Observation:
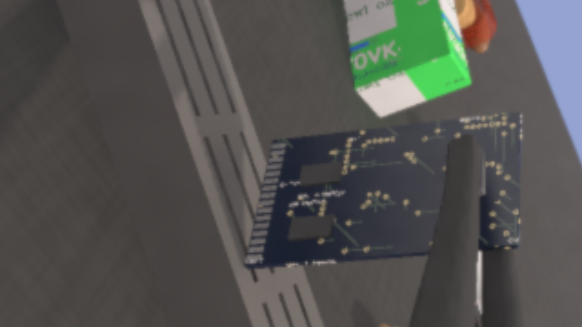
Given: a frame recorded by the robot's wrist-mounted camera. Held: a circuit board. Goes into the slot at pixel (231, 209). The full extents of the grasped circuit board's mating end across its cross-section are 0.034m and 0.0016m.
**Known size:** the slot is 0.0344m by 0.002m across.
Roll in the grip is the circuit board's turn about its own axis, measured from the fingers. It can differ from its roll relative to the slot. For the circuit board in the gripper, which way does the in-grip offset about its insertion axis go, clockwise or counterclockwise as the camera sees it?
counterclockwise
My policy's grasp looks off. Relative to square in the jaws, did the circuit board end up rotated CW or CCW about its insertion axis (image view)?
CCW
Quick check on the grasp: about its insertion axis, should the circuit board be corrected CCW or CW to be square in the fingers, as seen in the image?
CW
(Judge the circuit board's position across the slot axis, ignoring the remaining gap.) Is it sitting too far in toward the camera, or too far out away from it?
Too far out away from it
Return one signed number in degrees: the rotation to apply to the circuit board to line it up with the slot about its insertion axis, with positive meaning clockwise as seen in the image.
-40
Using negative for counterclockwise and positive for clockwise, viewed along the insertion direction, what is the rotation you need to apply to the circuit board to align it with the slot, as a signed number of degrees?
-40°
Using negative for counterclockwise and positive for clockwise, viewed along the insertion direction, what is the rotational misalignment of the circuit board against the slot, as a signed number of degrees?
+40°
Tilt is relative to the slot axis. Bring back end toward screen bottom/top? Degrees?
Toward screen top, 13°
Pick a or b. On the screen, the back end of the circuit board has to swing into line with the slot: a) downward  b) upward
b
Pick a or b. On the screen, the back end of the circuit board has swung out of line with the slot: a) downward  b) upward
a
